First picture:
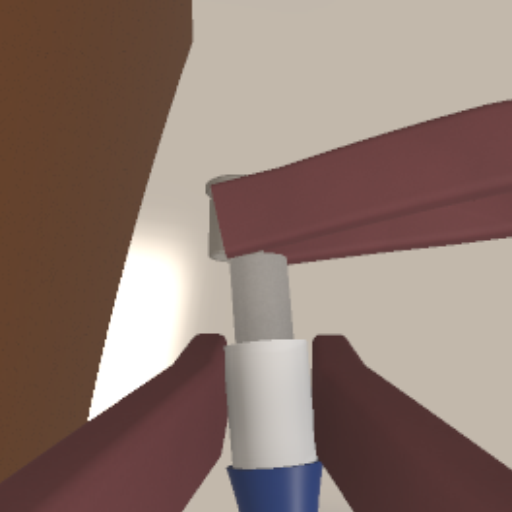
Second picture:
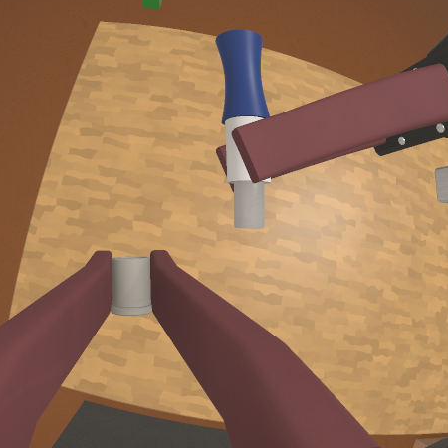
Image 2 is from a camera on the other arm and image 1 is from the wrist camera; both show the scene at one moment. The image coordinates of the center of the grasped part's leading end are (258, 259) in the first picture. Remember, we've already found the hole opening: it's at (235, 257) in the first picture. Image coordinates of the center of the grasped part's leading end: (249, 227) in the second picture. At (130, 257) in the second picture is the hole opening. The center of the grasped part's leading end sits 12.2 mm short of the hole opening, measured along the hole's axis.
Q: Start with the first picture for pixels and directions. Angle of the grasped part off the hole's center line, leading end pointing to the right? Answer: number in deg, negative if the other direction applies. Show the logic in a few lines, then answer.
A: Leading end at (258, 259)
50 mm back along its center line: (276, 479)
If it were straight, that would be at (257, 480)
The difference has a component of 18.7 px to the right
At about 4.44 px/mm, that's 18.7 / 4.44 = 4.2 mm
Its tail end leans asin(4.2 / 50) = 5° that way, so its leading end points to the left
So: -5
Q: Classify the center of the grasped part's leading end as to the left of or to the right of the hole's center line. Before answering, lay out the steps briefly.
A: Leading end at (258, 259), hole at (235, 257)
Gap along the axis ≈ 12.2 mm
Pushed straight in, it lands at (258, 208)
Its miss has a component of 21.6 px to the right
Scale that way ≈ 3.69 px/mm
Offset = 21.6 / 3.69 = 5.9 mm
So: right
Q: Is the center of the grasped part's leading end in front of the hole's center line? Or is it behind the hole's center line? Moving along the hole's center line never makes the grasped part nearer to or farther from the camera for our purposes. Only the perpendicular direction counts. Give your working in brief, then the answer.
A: The first picture: leading end at (258, 259), hole at (235, 257)
The second picture: leading end at (249, 227), hole at (130, 257)
Let g be the gap along the axis, d the offset away from the first picture's camera, and s the offset to the right in the first picture
s ≈ 5.9 mm
In the first picture it looks 0.6 mm out along the axis: 0.98 g + 0.22 d = 0.6
In the second picture it looks 51.0 mm across the axis (right is positive): -1.0 d - 0.08 s = 51.0
Solving: g = 12.2 mm, d = -51.5 mm
So: in front
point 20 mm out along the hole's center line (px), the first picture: (235, 320)
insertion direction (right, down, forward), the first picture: [0.00, -1.00, 0.04]
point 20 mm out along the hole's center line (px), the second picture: (129, 212)
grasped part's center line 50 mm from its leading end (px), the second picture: (245, 114)
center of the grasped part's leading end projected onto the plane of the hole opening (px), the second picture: (249, 256)
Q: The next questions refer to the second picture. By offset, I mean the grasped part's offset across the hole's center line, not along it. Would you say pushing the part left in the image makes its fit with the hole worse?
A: No
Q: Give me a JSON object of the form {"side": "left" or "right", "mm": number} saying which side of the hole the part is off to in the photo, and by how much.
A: {"side": "right", "mm": 52.0}
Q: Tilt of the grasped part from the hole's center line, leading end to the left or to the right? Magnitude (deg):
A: left, 1°
